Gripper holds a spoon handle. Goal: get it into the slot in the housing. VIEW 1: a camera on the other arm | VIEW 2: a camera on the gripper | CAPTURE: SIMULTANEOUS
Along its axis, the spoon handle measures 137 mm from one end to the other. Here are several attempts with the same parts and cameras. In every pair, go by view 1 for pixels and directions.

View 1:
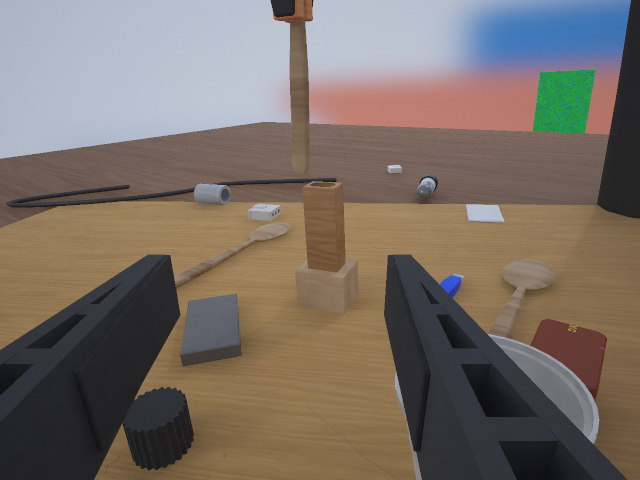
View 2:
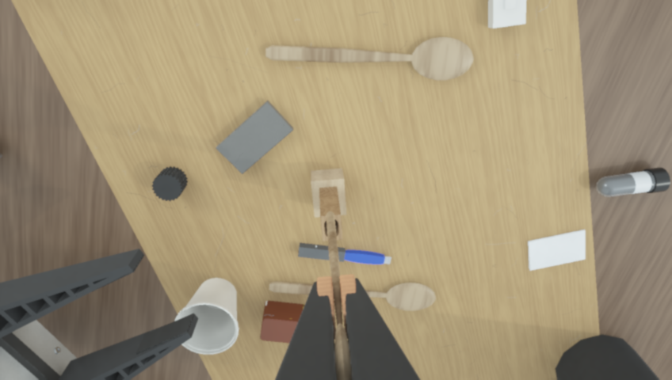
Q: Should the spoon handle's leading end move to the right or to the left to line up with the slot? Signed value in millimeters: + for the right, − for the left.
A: 10.4

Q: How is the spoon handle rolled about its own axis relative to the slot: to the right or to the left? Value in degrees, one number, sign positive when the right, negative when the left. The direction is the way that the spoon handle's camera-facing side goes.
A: 0.0

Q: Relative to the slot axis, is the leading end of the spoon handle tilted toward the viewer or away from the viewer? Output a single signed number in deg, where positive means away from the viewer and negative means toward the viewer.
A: 1.1

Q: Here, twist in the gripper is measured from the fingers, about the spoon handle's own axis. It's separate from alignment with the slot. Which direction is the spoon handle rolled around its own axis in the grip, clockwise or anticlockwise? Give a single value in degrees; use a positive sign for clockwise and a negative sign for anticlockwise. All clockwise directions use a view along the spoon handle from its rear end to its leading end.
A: 0.0
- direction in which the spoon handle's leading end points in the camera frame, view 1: [0.00, 0.93, 0.37]

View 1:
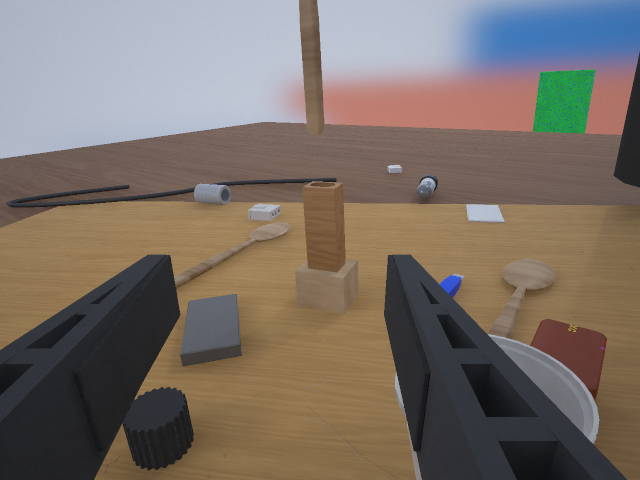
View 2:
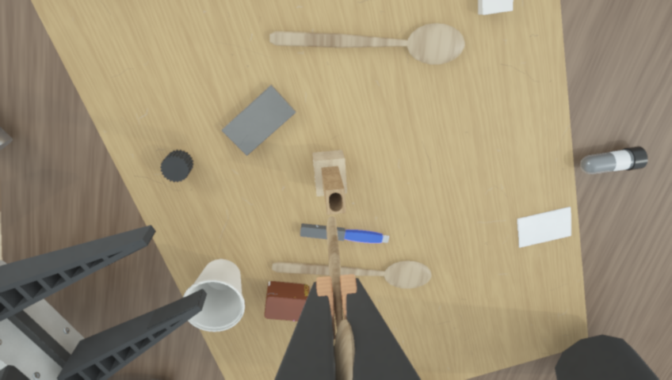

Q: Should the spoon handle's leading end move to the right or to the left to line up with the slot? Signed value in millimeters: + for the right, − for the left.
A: 1.9

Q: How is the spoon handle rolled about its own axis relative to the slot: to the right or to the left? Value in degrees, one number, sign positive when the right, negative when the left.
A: -14.2

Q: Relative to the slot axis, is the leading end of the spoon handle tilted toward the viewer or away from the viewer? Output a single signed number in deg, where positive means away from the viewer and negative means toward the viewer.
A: 2.1

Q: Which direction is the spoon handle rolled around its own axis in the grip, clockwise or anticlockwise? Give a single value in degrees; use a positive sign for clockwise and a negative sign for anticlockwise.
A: 14.2
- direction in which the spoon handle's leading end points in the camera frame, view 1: [0.05, 0.92, 0.39]

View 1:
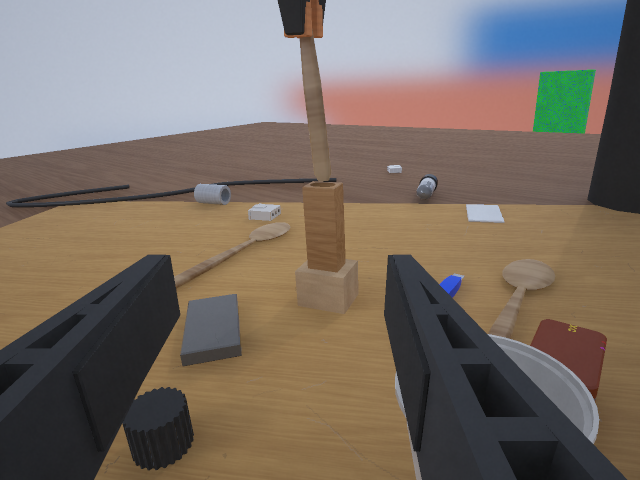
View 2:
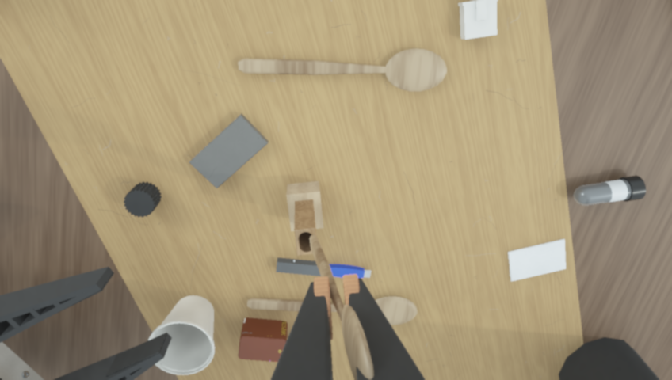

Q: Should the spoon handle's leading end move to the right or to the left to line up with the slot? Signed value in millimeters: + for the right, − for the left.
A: -0.6

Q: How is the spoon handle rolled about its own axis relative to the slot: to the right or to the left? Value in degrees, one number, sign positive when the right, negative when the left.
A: -0.3

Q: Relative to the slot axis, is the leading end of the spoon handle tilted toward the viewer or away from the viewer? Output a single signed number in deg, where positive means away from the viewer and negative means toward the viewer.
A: -9.0

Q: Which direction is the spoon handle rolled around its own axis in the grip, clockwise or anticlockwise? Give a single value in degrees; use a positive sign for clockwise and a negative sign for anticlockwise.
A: -0.7
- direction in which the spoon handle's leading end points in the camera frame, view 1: [0.12, 0.97, 0.20]

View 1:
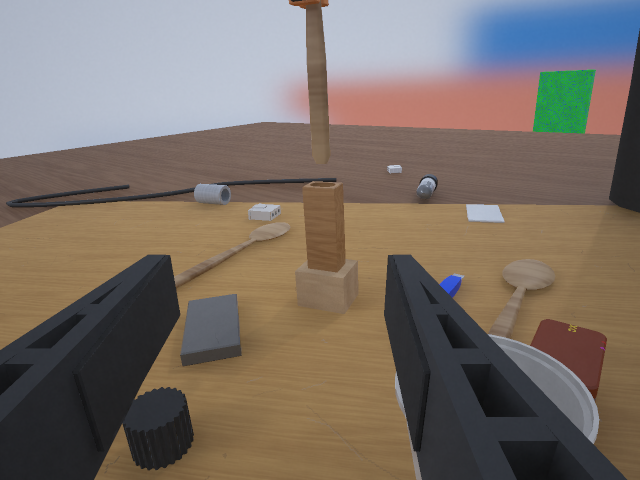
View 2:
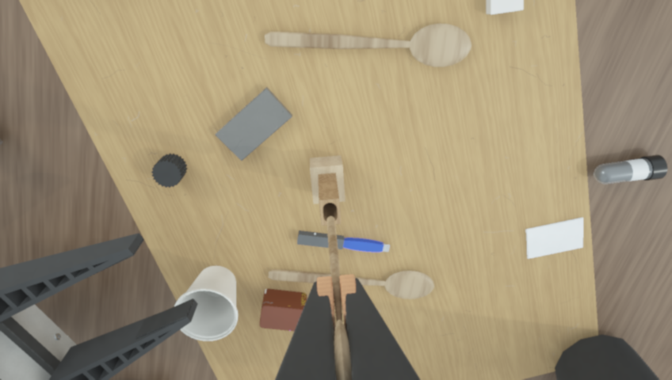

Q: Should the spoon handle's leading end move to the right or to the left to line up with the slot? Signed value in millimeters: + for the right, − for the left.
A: 0.0

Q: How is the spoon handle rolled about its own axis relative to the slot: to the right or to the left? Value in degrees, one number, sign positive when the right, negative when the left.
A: 0.0

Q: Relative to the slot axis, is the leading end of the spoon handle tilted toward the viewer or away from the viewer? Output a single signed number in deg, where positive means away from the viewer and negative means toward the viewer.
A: 0.0

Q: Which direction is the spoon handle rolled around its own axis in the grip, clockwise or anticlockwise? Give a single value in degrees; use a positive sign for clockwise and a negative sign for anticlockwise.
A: 0.0
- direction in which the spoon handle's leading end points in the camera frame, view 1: [0.05, 0.93, 0.35]

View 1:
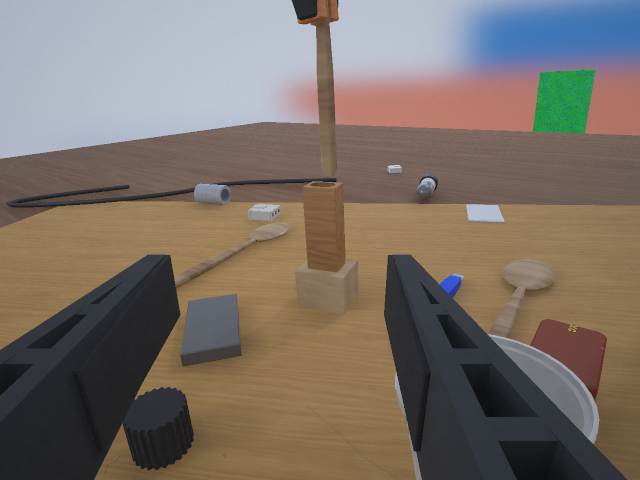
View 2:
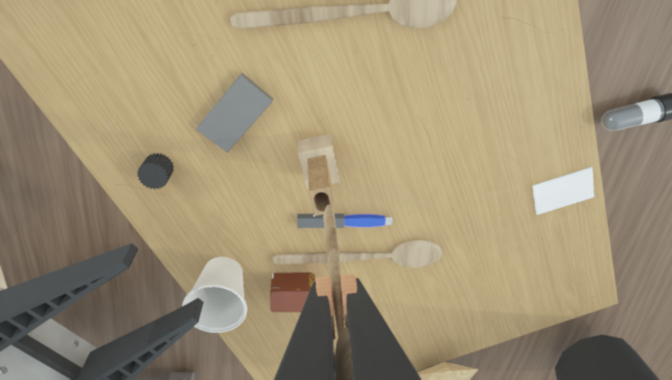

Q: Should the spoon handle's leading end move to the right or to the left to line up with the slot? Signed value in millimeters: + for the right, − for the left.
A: -3.7

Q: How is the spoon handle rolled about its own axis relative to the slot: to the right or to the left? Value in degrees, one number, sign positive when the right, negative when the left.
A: -25.4

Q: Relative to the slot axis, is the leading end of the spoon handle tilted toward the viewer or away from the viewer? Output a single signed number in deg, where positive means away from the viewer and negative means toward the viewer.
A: 0.0

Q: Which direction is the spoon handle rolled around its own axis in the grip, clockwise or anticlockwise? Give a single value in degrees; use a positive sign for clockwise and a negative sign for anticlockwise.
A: 18.4
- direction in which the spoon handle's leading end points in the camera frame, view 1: [0.05, 0.93, 0.35]
